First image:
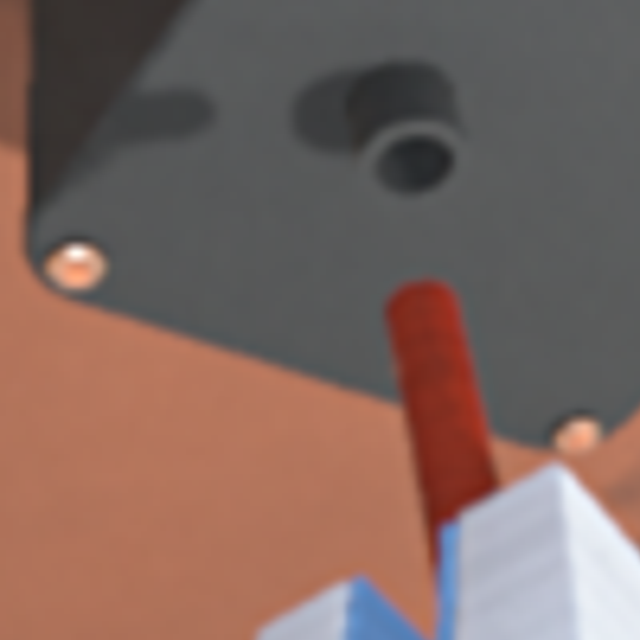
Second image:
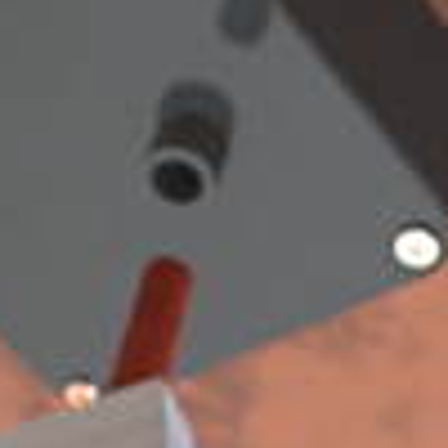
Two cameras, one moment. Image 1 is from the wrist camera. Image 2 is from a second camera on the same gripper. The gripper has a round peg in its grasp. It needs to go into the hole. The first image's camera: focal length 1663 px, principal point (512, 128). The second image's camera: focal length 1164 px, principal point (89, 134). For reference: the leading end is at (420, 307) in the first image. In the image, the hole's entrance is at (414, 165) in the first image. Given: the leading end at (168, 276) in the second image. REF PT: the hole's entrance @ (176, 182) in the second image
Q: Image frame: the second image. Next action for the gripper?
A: Tilt the round peg's back end 3.2° left, pivoting on its leading end. Shift the round peg 2.9 mm left and 2.5 mm farther from the camera. Then slide it straight in.
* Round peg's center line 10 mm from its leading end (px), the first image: (442, 411)
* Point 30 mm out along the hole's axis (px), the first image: (483, 463)
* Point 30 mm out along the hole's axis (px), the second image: (103, 362)
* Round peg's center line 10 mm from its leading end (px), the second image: (149, 344)
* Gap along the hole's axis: 18.0 mm
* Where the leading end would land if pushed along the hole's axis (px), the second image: (206, 175)
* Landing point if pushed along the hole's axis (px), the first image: (385, 140)
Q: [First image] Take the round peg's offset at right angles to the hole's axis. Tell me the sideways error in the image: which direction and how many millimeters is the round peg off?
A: Left, 1.9 mm
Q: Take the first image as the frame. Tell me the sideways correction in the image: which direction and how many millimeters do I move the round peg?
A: Right, 1.9 mm
